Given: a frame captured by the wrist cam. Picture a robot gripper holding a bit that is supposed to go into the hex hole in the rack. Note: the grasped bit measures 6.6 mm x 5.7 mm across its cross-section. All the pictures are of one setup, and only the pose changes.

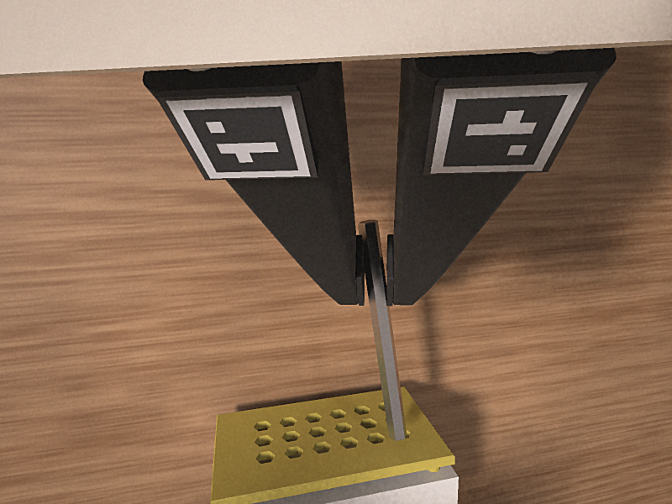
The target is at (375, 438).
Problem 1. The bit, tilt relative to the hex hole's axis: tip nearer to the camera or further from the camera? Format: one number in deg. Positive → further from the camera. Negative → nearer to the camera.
+2.1

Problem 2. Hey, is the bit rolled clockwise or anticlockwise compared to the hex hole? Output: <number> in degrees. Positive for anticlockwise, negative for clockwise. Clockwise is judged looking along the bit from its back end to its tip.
-2.5

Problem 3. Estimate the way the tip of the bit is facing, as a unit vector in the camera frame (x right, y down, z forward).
[0.16, 0.96, 0.24]

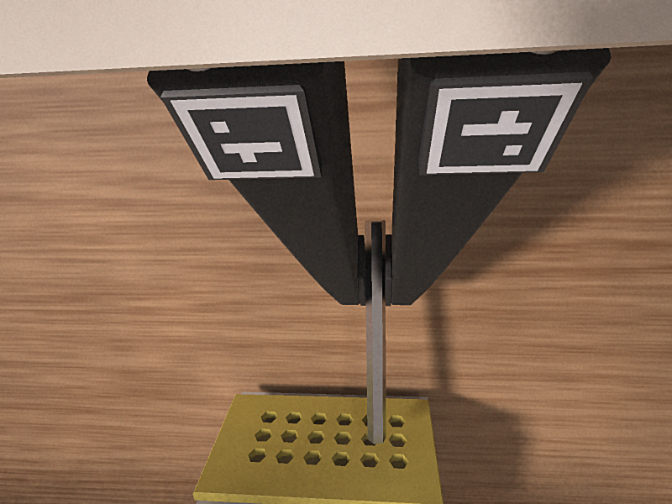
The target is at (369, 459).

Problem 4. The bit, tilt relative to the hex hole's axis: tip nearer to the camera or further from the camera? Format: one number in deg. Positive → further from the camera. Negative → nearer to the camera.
-10.6

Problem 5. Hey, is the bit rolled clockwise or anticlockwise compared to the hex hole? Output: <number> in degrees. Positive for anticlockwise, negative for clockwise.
+10.3

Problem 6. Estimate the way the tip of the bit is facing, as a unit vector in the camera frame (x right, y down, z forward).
[0.03, 0.97, 0.23]

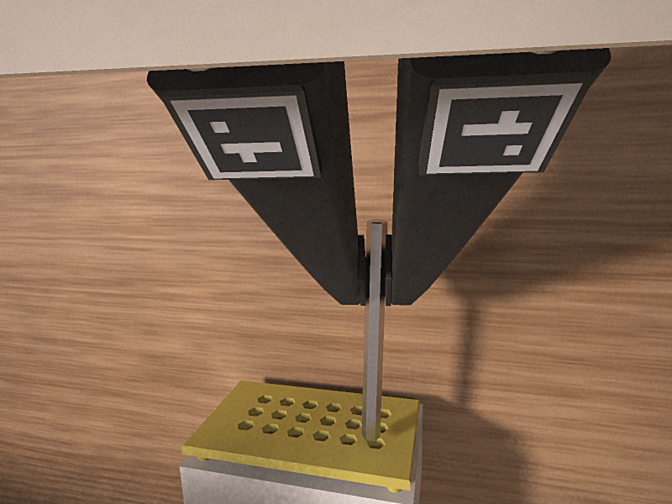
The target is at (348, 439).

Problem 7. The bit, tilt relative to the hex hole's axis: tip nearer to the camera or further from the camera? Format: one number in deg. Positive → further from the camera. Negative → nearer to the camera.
+1.5

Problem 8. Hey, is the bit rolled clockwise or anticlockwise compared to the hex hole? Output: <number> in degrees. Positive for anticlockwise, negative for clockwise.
+5.9

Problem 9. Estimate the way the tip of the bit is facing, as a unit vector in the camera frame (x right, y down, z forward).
[-0.01, 0.97, 0.25]

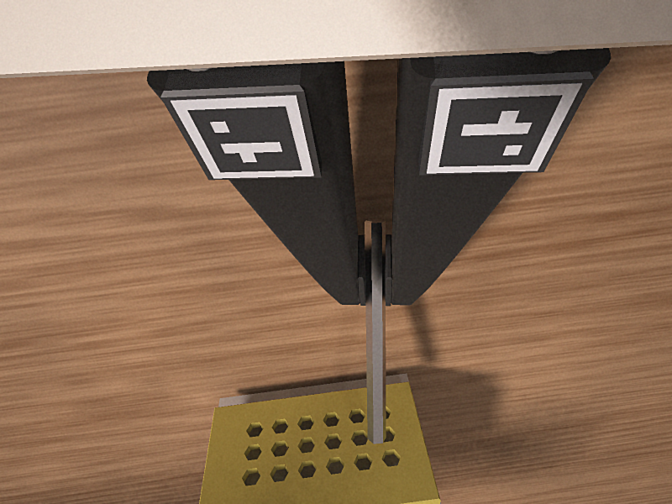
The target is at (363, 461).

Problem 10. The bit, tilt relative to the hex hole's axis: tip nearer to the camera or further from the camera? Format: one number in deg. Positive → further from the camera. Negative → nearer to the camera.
-23.6

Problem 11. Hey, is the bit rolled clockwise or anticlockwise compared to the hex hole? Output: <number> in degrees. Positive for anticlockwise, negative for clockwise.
+1.7

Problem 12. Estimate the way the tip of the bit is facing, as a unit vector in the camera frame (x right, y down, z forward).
[0.03, 0.97, 0.23]

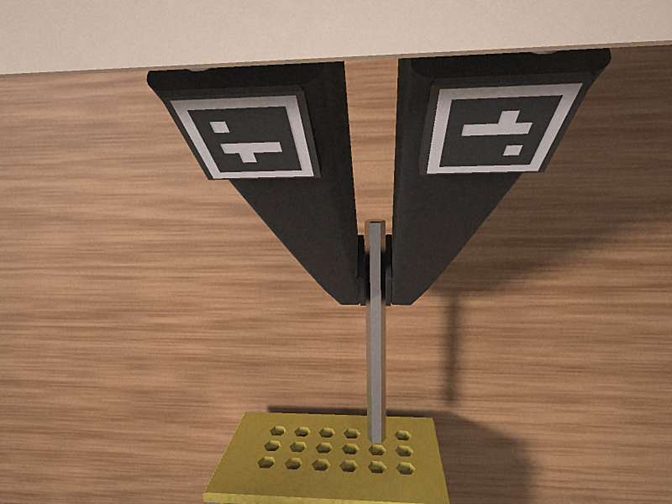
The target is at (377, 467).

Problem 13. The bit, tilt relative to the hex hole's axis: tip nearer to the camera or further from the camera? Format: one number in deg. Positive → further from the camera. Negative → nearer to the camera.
0.0

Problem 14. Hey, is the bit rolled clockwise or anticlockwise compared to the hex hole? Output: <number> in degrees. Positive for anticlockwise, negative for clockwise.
0.0

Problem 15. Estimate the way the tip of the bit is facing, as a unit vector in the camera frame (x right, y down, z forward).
[0.03, 0.97, 0.23]

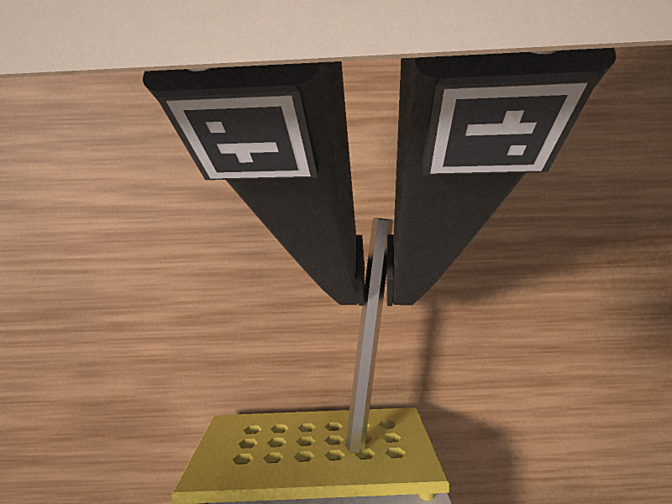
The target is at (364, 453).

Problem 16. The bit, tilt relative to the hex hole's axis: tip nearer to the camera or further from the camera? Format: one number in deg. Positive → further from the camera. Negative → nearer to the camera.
-0.6

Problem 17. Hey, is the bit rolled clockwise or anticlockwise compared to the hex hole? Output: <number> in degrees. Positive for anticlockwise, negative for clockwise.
-6.8

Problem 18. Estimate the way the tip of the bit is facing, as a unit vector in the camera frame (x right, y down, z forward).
[-0.11, 0.99, 0.11]

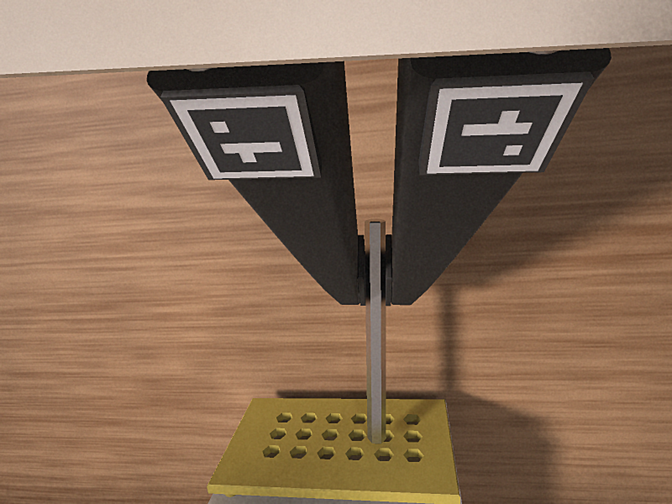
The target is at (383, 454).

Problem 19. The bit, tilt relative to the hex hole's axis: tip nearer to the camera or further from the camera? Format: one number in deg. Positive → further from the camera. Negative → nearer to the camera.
-4.1

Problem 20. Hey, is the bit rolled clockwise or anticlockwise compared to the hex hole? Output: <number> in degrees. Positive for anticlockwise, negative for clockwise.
+2.9

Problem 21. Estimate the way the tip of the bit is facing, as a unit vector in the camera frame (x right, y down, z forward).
[0.03, 0.97, 0.23]

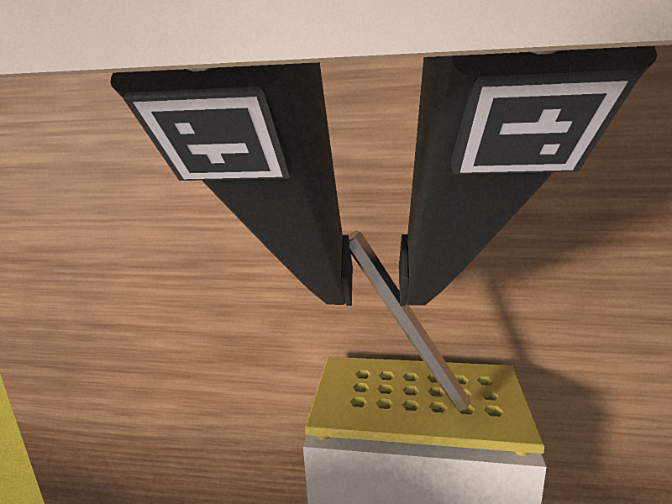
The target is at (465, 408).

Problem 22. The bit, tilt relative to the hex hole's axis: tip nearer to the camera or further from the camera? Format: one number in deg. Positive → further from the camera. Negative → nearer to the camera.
+13.6

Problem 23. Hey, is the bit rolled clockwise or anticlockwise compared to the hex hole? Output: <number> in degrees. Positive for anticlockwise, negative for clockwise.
+1.3

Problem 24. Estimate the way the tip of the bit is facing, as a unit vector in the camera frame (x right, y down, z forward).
[0.54, 0.78, 0.33]
